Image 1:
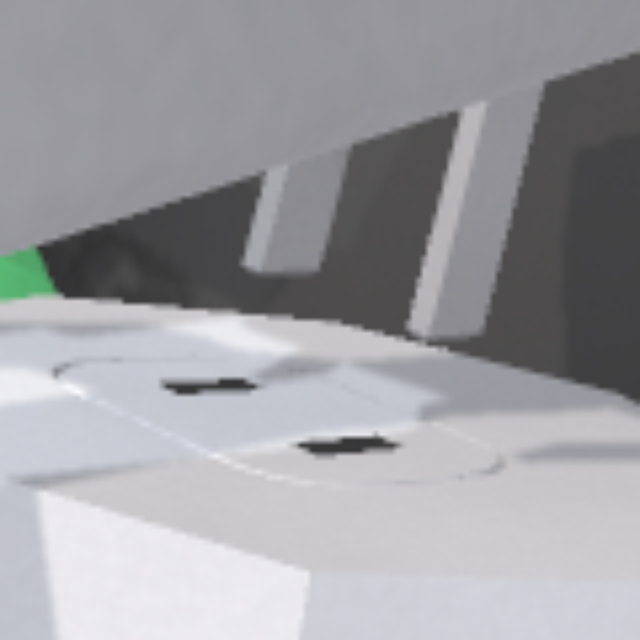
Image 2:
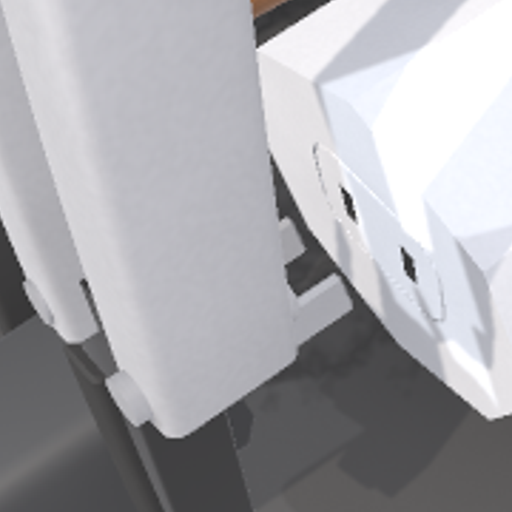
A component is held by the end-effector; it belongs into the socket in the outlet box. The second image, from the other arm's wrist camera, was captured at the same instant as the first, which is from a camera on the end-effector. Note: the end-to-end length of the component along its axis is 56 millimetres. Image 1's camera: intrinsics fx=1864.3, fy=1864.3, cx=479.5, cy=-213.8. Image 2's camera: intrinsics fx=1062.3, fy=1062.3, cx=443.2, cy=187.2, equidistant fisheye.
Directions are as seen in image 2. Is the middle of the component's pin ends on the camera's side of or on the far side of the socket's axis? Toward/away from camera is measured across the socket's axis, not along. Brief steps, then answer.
Image 2: tip at (321, 260), socket at (378, 234)
Image 1: tip at (359, 303), socket at (277, 414)
Let g be the gap along the axis, d the offset away from image 2's camera, and s the offset downward in image 2
s ≈ -1.7 mm
In image 2 it looks 8.1 mm out along the axis: 0.97 g + 0.25 d = 8.1
In image 1 it looks 3.7 mm across the axis (right is positive): 0.96 d - 0.27 s = 3.7
Solving: g = 7.5 mm, d = 3.4 mm
So: far side

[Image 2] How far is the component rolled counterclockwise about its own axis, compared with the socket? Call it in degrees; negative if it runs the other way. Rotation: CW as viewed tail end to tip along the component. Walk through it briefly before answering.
Across its tip, its midline runs from (295, 230) to (348, 293)
Matched to the socket, that would run from (293, 224) to (351, 298)
So it's rolled about 11° counterclockwise
So: 11

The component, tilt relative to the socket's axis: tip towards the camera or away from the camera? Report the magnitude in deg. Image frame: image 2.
towards, 4 degrees

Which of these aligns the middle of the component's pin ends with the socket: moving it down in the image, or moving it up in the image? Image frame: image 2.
down

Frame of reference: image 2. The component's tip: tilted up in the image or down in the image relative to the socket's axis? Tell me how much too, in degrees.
down, 2 degrees

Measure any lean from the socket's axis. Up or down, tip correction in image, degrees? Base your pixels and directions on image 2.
Up 2°

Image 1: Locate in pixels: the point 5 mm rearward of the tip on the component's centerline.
(379, 223)

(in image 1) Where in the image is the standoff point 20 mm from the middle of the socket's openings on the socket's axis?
(337, 90)

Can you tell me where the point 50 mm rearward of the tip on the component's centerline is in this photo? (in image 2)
(8, 470)

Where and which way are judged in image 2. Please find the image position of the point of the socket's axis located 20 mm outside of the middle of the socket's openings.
(255, 325)

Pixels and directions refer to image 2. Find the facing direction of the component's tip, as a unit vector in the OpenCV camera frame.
[0.80, -0.54, 0.27]

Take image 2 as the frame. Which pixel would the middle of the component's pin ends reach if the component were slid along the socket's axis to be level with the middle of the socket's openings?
(365, 228)

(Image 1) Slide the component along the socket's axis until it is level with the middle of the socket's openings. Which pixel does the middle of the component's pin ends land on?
(337, 427)

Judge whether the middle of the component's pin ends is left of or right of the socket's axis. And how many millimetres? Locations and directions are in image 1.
right, 3.7 mm
